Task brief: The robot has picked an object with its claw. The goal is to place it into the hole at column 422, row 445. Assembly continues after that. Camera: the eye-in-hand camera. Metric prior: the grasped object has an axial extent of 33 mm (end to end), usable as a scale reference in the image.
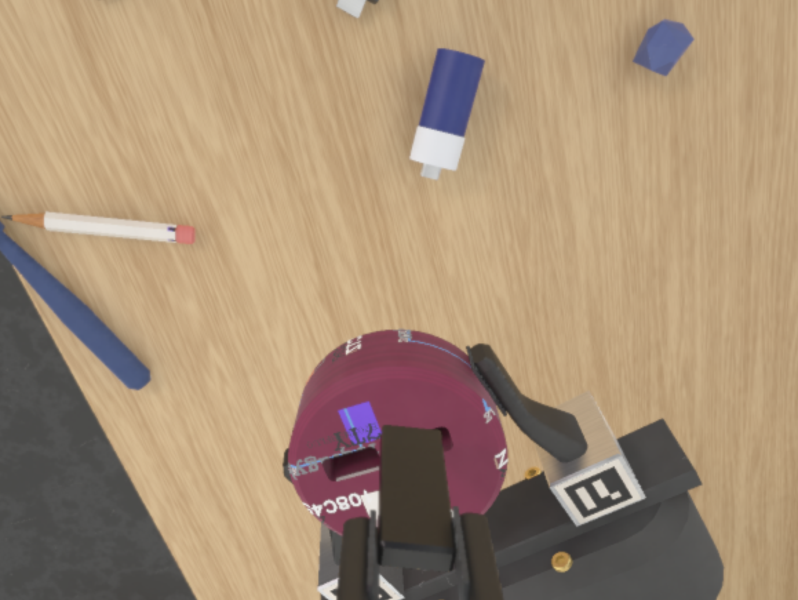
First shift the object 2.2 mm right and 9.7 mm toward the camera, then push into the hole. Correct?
No. That move goes the wrong way. Twist the object 25° counterclockwise, as seen from its rear end. Move the object 2.2 mm right and 9.7 mm away from the camera. Then push it straight in.

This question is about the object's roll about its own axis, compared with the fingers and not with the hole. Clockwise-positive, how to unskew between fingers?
-10°

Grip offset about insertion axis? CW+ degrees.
+10°

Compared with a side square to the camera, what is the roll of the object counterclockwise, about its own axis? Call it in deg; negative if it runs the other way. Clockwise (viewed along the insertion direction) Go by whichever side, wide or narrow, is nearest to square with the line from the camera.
-10

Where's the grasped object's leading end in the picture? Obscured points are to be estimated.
(410, 436)

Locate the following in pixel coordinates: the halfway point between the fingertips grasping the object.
(415, 531)

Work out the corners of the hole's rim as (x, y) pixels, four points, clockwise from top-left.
(388, 441), (446, 424), (454, 448), (398, 464)

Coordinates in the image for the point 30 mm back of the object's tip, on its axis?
(415, 546)

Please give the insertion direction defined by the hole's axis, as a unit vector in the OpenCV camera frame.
[0.04, -0.50, 0.87]

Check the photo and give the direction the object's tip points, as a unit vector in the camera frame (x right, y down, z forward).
[0.04, -0.50, 0.87]

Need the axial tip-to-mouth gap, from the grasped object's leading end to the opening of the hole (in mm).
11.8 mm

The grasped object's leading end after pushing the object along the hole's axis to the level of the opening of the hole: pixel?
(408, 405)
